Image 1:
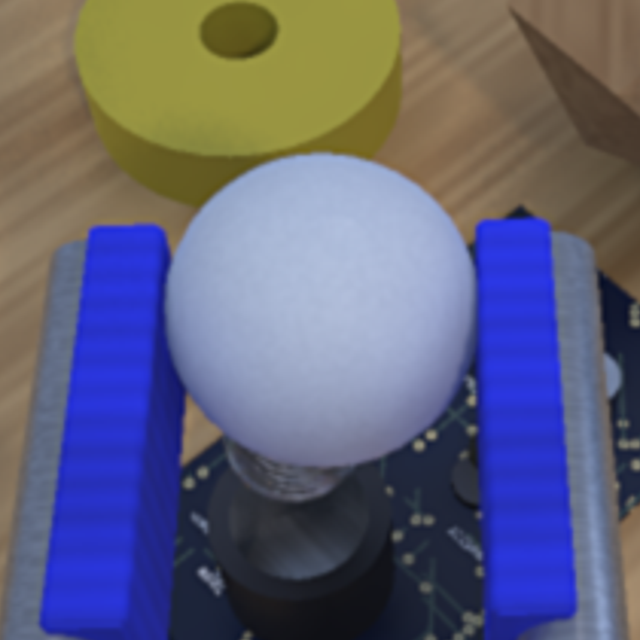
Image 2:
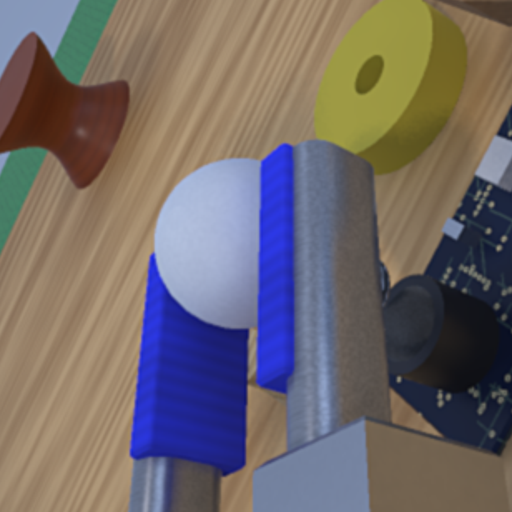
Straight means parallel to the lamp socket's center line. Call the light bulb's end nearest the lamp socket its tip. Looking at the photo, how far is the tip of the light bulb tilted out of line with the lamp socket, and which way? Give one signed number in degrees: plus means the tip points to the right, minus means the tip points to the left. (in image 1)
-8°

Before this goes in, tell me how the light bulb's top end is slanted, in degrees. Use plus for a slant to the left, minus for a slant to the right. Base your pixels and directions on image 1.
-8°

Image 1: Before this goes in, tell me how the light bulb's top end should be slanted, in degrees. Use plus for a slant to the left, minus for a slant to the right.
+8°

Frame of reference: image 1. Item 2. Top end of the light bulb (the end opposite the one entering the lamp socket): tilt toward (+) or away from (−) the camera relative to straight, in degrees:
10°

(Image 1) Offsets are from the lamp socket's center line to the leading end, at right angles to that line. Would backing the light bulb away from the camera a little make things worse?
Yes

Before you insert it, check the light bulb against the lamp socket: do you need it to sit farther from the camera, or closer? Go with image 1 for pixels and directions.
Closer

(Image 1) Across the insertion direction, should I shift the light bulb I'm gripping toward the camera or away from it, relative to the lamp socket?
I should shift it toward the camera.

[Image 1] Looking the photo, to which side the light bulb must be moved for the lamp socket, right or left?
Left

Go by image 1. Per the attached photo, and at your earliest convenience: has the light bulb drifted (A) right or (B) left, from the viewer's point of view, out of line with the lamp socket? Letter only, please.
A
